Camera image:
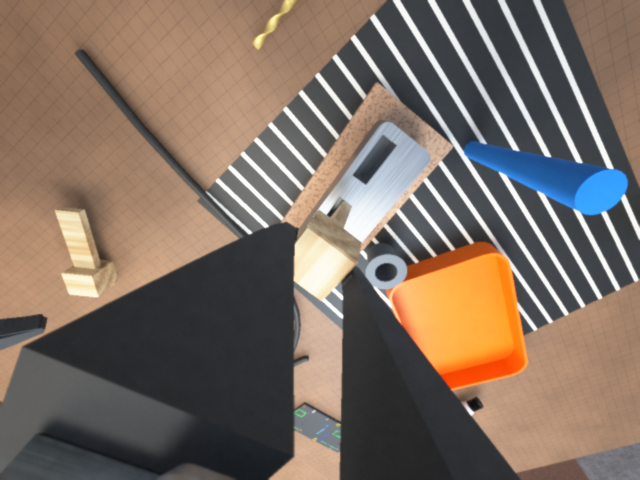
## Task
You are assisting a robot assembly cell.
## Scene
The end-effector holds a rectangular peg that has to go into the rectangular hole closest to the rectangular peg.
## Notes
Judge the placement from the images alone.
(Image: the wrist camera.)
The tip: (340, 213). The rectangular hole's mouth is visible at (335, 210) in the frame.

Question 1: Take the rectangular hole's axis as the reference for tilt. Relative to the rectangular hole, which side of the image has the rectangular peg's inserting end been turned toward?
Right

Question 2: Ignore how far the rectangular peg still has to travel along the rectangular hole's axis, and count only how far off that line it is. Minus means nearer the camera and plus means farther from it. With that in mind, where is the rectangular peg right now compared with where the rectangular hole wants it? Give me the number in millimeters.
-2.3 mm

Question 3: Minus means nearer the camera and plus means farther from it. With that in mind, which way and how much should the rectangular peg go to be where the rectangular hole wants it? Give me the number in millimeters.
+2.3 mm

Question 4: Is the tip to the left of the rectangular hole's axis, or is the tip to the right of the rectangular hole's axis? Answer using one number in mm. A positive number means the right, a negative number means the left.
3.0

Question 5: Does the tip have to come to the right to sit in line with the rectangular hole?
no

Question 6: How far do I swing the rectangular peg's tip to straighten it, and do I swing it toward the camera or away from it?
6°, toward the camera
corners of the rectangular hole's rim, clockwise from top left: (339, 197), (347, 203), (332, 223), (324, 218)
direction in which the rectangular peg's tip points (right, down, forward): [0.20, -0.37, 0.91]
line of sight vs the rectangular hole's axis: 21 deg
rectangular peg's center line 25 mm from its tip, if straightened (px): (341, 227)
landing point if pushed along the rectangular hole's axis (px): (339, 207)
